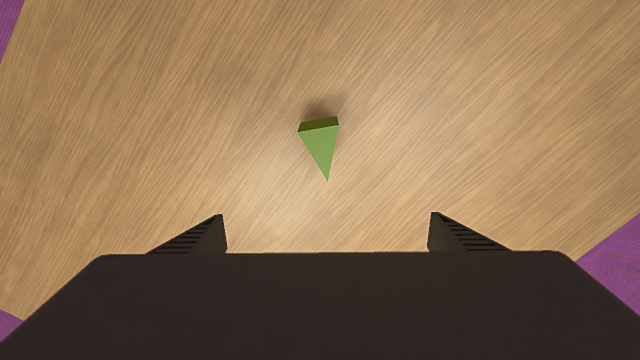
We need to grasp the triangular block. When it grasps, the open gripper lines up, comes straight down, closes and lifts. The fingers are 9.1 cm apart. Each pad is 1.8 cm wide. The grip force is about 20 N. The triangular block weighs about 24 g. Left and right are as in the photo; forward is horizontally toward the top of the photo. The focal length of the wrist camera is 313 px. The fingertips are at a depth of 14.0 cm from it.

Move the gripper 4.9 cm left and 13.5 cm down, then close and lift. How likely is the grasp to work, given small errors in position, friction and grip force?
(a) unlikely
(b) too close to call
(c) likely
a

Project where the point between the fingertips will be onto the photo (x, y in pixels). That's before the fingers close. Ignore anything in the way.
[267, 147]
